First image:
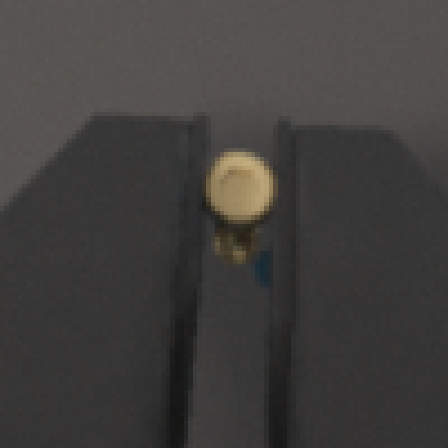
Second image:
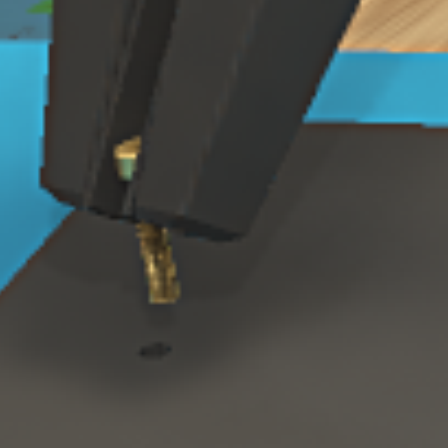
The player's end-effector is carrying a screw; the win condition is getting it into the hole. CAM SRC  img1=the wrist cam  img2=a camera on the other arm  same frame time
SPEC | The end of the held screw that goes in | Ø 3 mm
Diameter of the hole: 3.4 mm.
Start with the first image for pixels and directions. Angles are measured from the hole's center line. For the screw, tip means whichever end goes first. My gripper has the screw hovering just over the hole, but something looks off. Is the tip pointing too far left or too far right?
Too far left.

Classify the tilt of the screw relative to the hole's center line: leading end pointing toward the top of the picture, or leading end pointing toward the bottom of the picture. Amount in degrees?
down, 2°

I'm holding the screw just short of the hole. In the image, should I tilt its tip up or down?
Up

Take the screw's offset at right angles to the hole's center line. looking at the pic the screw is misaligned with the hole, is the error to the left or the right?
to the left

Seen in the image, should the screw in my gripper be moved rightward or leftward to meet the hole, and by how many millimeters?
Rightward, 2.7 mm
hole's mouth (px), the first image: [276, 267]
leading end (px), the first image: [236, 244]
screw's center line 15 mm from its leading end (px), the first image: [239, 194]
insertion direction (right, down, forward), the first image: [0.11, 0.26, 0.96]
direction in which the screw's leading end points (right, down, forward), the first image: [0.06, 0.30, 0.95]
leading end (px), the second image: [165, 297]
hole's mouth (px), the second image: [155, 350]
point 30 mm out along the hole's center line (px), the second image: [122, 85]
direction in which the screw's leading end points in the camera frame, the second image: [0.12, 0.89, 0.44]
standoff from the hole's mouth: 7.1 mm
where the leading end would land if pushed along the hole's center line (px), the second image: [172, 357]
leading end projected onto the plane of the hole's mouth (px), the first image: [239, 261]

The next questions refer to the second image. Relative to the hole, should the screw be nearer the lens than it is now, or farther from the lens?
Farther

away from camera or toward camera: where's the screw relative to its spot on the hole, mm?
toward camera, 2.1 mm
